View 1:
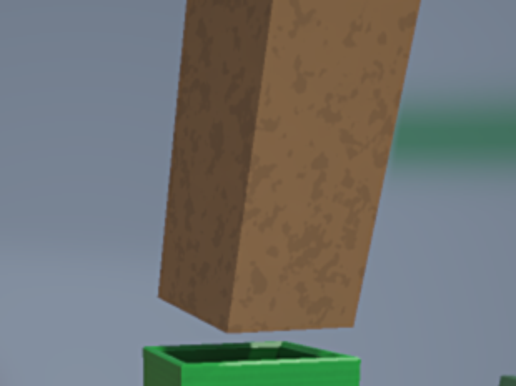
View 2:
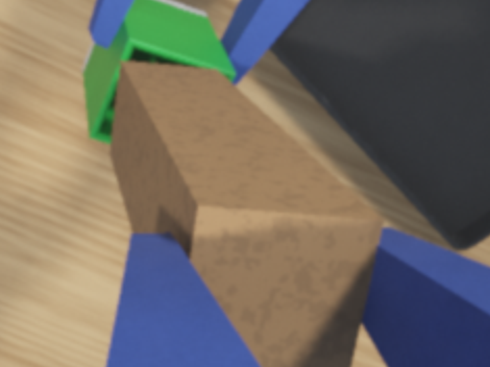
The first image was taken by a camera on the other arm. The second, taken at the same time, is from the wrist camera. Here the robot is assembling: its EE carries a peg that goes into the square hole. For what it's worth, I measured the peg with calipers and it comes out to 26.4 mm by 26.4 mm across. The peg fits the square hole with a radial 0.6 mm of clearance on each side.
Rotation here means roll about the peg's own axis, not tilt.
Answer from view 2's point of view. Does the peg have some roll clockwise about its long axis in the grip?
yes
